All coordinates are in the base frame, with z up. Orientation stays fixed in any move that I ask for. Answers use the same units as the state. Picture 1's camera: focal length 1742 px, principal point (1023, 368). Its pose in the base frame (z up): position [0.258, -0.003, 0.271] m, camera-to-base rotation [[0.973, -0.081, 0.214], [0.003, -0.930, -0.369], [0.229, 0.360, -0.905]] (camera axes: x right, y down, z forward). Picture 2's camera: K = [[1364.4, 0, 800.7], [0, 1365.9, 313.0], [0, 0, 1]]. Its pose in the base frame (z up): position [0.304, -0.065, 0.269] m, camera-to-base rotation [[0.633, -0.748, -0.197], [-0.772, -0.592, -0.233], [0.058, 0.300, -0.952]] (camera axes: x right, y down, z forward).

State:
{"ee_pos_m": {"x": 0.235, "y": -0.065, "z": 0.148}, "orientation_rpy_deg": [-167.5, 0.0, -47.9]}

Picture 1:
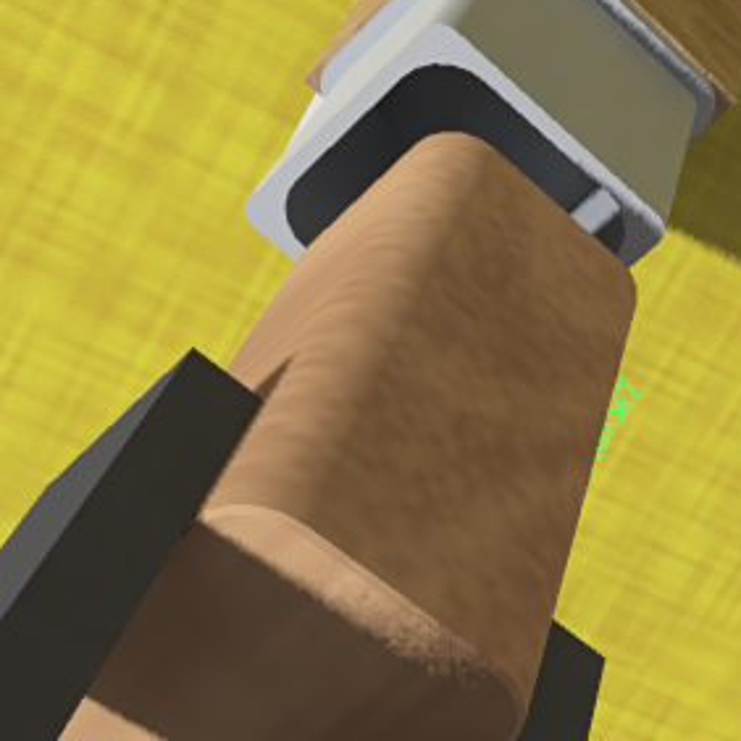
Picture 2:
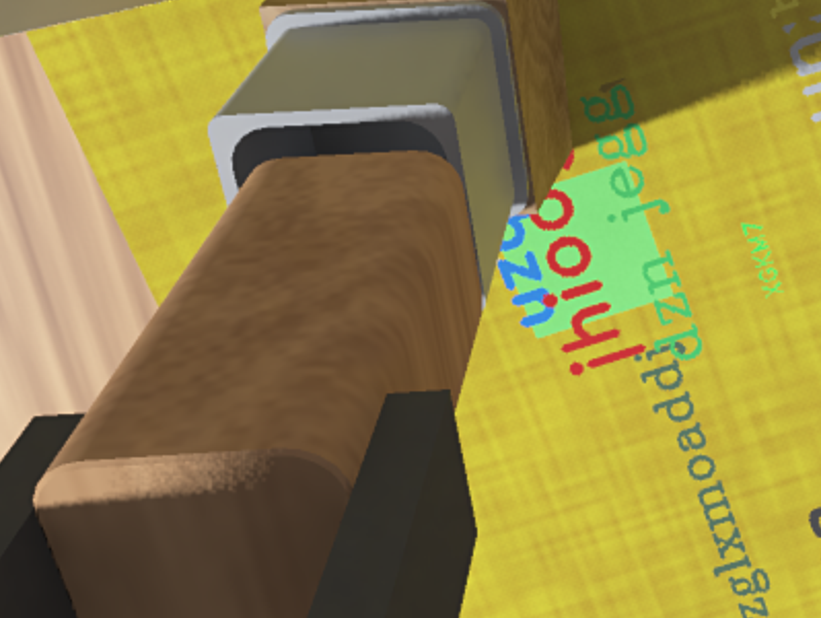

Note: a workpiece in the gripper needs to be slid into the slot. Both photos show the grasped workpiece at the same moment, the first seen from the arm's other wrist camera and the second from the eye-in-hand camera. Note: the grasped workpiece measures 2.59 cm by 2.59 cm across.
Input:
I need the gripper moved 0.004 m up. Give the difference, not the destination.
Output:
{"x": 0.000, "y": 0.000, "z": 0.004}
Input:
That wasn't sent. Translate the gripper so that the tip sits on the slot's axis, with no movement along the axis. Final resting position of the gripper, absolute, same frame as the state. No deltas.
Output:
{"x": 0.232, "y": -0.062, "z": 0.148}
